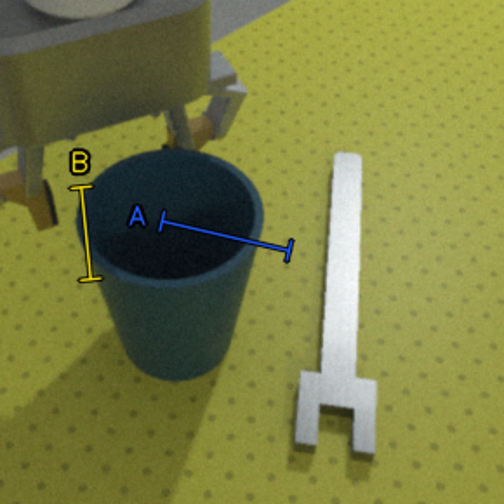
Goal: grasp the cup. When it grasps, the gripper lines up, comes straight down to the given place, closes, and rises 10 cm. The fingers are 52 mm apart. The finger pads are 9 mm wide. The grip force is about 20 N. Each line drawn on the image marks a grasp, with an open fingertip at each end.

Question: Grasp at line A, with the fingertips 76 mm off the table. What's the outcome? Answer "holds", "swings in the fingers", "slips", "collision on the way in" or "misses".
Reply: holds
